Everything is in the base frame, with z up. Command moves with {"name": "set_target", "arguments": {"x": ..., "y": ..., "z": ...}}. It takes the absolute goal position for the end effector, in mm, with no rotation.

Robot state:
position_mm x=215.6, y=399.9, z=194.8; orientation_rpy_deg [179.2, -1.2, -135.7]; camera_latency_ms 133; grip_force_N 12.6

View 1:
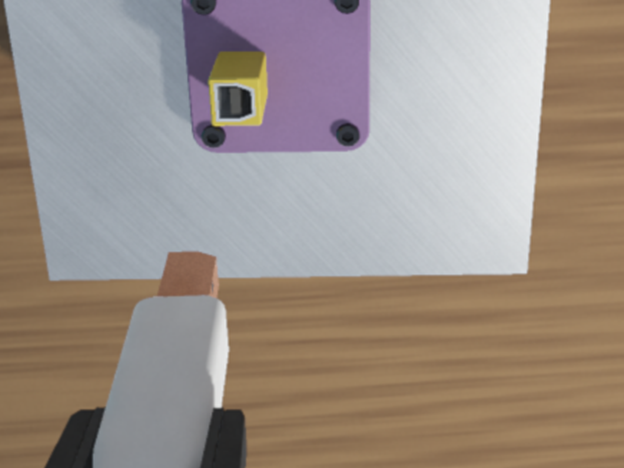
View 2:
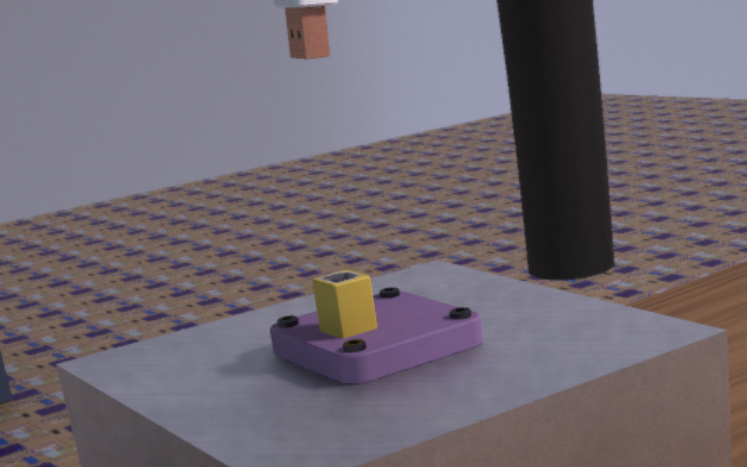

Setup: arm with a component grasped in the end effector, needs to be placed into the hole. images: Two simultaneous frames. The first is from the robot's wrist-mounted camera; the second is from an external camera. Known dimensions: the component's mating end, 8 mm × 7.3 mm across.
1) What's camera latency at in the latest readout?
133 ms
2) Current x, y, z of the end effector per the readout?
x=215.6, y=399.9, z=194.8
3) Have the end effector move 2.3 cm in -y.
{"name": "set_target", "arguments": {"x": 215.6, "y": 376.9, "z": 194.8}}
